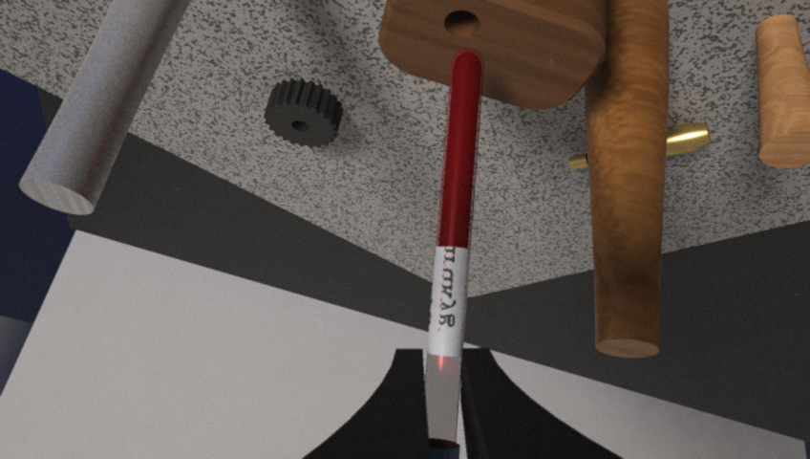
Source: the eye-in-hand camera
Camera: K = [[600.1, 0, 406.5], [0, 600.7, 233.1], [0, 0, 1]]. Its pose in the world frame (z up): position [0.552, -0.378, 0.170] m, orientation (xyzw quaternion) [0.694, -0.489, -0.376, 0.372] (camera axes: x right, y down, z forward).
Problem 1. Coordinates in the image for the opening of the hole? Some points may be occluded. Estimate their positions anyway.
(462, 24)

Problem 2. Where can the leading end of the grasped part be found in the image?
(468, 50)

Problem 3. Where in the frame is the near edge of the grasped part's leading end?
(469, 46)

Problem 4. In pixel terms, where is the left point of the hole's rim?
(444, 21)

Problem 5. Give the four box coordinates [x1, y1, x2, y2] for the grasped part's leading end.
[461, 46, 476, 53]

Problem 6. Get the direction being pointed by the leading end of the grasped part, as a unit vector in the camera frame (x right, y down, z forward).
[0.09, -0.99, 0.12]

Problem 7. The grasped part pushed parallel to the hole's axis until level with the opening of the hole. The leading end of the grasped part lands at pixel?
(472, 25)

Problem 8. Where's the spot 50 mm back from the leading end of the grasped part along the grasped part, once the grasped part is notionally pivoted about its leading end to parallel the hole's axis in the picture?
(441, 229)

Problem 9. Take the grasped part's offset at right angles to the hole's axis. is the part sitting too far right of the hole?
yes

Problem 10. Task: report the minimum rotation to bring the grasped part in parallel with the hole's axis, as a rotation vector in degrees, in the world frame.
[-8, 18, 0]

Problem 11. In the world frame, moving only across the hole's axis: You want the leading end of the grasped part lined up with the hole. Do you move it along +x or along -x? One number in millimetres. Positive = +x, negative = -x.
-0.6

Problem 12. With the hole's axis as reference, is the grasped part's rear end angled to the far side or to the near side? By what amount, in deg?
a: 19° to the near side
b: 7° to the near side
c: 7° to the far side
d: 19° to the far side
d

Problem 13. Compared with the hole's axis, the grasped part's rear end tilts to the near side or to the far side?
Far side

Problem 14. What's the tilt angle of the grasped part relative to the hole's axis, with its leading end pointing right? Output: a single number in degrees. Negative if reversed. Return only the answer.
-4

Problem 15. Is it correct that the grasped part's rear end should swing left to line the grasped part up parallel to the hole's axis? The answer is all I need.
Yes

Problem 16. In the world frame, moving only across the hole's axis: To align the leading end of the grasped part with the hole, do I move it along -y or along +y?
+y
